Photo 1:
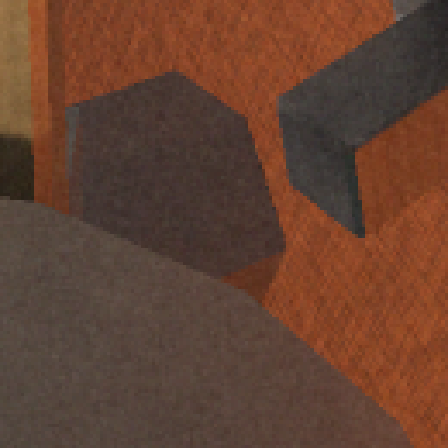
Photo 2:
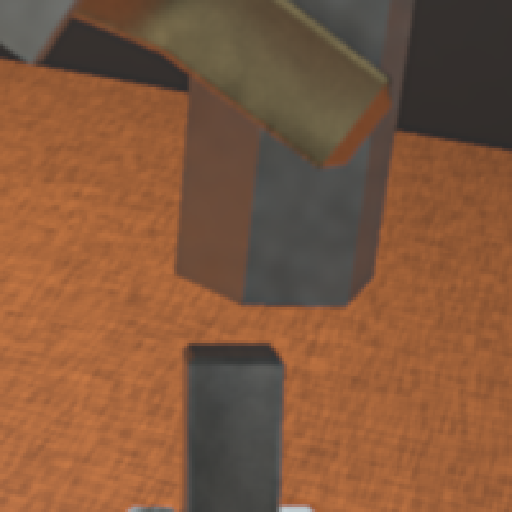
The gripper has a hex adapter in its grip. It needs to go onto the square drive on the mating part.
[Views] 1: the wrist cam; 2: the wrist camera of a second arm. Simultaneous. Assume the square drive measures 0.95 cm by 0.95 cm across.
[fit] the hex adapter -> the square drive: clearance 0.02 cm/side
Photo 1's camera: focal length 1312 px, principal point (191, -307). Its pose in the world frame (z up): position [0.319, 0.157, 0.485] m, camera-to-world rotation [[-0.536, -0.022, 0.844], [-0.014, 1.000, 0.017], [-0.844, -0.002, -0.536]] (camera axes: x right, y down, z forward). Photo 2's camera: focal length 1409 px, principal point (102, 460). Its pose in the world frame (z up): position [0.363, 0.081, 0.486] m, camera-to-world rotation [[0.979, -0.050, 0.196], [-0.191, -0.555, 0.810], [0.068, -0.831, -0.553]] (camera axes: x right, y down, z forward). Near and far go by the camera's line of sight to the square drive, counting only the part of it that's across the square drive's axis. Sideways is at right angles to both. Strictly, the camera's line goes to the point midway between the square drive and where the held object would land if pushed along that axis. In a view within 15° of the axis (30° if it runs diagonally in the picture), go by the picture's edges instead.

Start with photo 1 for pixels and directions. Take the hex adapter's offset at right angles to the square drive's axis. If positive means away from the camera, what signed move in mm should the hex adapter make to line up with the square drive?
-2.6 mm
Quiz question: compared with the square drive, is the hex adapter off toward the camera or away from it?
Away from it
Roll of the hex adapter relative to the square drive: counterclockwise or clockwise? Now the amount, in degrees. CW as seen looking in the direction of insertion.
clockwise, 24°
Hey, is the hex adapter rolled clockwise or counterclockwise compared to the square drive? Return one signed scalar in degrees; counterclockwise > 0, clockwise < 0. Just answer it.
-24
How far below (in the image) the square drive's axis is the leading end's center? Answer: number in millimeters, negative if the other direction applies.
-2.9
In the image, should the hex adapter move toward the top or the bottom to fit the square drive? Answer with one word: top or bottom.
bottom
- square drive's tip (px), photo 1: (315, 170)
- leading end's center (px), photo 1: (217, 189)
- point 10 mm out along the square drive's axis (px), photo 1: (218, 236)
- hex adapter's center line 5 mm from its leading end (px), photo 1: (165, 210)
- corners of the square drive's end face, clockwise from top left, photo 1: (276, 106), (343, 154), (355, 236), (289, 184)
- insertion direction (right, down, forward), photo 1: [0.80, -0.33, 0.50]
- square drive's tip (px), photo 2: (232, 350)
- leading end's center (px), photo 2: (274, 278)
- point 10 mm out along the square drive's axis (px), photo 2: (234, 248)
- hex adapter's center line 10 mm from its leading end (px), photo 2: (286, 177)
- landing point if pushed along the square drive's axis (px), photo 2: (272, 350)
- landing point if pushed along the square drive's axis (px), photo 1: (284, 145)
